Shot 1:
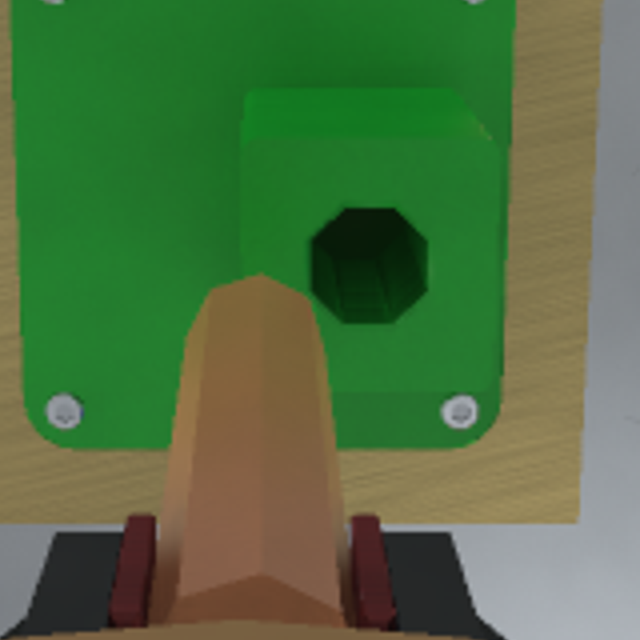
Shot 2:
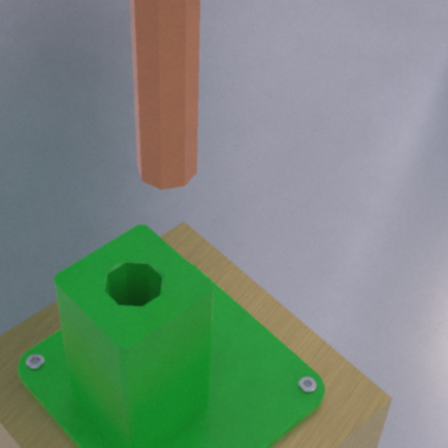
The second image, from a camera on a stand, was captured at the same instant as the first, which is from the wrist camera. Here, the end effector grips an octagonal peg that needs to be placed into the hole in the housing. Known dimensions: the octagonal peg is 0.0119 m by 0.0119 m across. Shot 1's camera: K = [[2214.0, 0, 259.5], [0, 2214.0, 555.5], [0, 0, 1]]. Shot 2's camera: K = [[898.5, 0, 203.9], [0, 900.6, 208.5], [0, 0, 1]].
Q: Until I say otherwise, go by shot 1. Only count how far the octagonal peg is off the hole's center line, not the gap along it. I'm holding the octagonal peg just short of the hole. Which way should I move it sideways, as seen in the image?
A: Right.
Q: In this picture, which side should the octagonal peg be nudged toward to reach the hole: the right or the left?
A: It should be nudged toward the right.
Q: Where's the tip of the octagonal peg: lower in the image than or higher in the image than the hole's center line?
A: Lower
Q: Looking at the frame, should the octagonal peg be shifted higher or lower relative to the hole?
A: Higher
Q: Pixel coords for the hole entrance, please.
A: (369, 267)
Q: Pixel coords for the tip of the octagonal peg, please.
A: (255, 341)
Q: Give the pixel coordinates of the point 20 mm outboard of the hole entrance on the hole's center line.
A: (378, 305)
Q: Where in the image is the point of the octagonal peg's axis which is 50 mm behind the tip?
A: (254, 491)
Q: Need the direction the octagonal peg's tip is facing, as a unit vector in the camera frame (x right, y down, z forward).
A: [0.00, -0.31, 0.95]
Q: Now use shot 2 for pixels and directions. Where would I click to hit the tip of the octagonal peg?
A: (167, 168)
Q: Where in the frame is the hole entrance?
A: (133, 282)
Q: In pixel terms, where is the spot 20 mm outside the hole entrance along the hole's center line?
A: (130, 221)
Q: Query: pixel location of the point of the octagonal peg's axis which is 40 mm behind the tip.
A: (164, 7)
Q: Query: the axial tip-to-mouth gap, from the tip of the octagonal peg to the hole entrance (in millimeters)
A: 26.5 mm
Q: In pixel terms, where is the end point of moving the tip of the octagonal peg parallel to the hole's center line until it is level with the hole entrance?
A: (168, 251)
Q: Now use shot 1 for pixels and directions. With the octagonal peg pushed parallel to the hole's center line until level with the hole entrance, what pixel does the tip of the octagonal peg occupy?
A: (256, 286)
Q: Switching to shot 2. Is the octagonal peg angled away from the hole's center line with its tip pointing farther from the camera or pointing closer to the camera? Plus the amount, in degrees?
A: 0 degrees
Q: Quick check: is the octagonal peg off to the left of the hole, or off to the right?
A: It's off to the right.
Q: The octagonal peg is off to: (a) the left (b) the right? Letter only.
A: b
